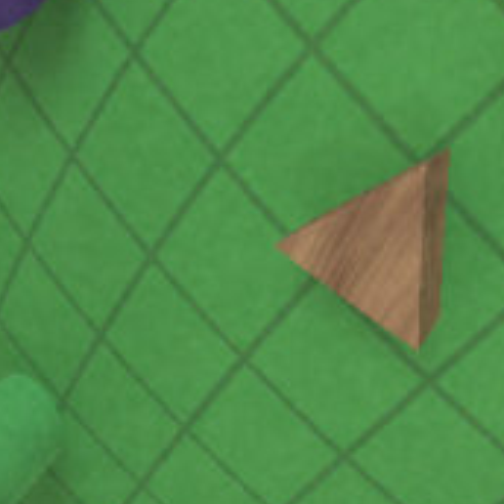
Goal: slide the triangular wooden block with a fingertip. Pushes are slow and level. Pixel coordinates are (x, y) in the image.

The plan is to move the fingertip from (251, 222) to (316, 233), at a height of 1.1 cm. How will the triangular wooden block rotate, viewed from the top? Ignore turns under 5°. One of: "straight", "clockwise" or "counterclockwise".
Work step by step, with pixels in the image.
In the image, it goes mostly right.
The center of mass is at (383, 242).
The push's line passes through the center of mass.
Pushing right, through the center of mass, slides it with almost no turn.
Answer: straight
